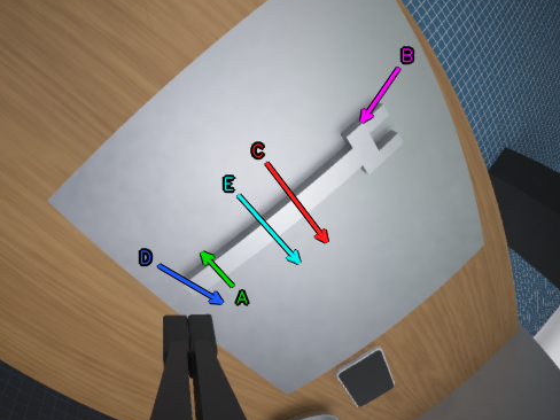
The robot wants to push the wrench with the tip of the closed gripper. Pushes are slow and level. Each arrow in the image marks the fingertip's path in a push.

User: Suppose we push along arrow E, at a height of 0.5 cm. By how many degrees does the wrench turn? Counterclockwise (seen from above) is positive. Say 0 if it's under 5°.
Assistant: 35
